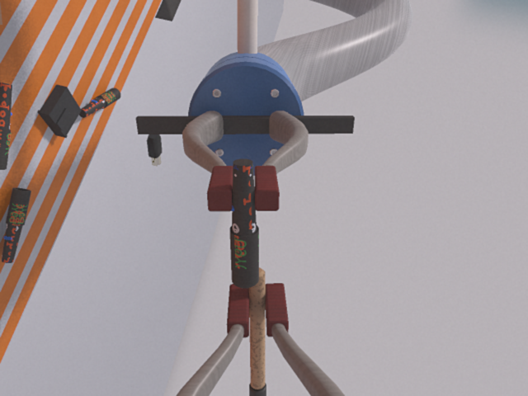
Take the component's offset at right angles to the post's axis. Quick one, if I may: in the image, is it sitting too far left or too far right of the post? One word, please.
left

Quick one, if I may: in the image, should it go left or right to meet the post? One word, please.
right

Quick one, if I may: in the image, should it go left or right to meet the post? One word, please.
right

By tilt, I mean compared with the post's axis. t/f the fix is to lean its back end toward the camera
false

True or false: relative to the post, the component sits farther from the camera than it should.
False

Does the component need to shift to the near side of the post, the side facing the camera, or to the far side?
far

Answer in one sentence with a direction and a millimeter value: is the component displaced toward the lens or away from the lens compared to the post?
It is displaced 8.4 mm toward the lens.
